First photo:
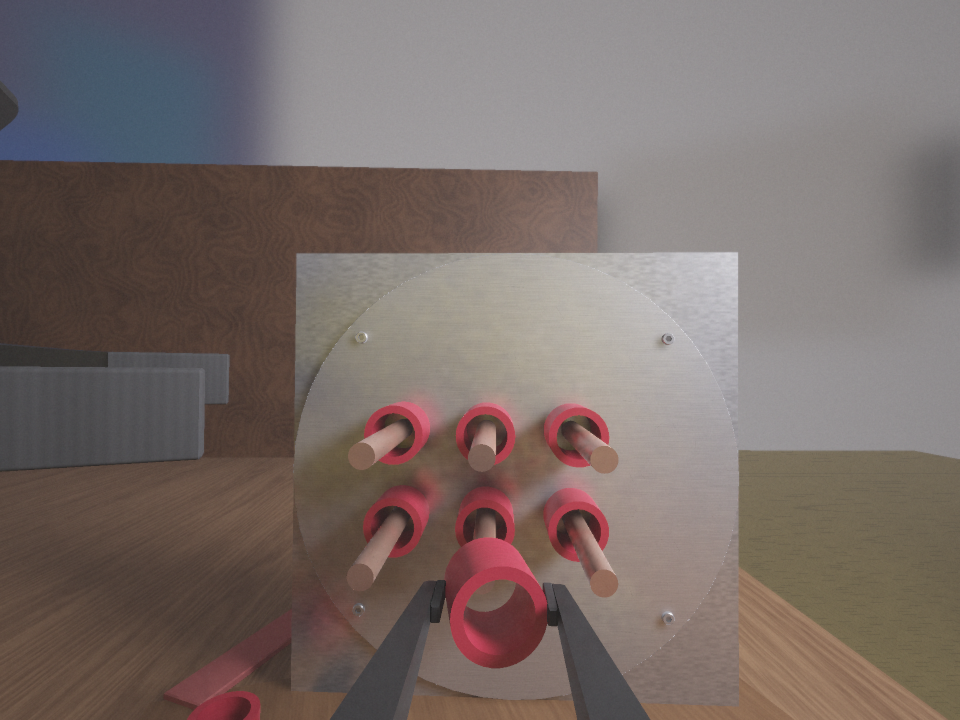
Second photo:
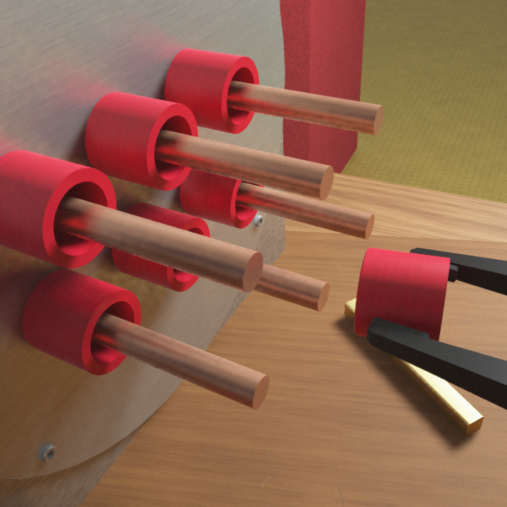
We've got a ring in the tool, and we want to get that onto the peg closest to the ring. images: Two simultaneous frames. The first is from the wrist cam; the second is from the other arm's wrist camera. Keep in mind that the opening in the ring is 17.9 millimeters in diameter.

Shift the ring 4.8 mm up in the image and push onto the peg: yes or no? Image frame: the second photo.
No. That move goes the wrong way. Swing the ring's rear end 8 deg down in the image and 7 deg closer to the camera, pivoting on its leading end. Shift the ring 4.8 mm down in the image. Then push it straight on.
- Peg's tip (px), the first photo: x=480, y=580
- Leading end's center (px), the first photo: x=486, y=579
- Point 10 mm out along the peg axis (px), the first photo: x=479, y=596
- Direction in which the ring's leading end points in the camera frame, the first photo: [-0.14, 0.04, 0.99]
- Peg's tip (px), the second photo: x=323, y=297
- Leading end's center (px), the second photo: x=362, y=291
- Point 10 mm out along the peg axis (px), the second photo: x=357, y=307
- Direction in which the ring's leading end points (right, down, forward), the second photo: [-0.95, -0.14, 0.29]
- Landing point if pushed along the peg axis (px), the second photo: x=326, y=280
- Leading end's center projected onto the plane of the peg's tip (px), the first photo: x=486, y=564
